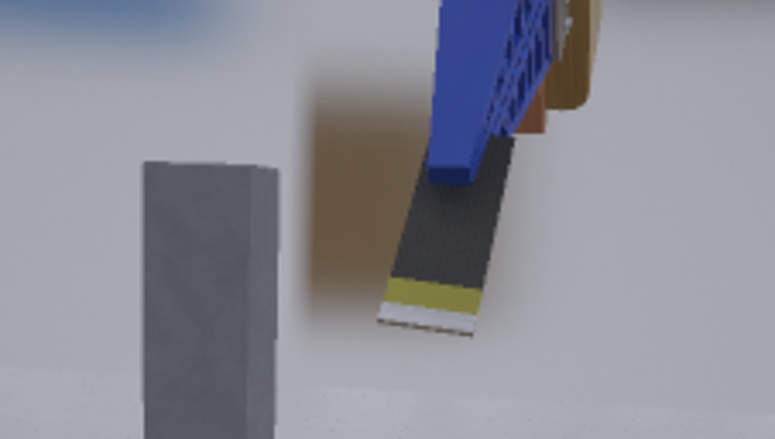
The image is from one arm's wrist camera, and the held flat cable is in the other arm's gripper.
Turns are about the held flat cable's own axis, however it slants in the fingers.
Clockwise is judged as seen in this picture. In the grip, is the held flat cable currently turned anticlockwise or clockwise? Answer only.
clockwise
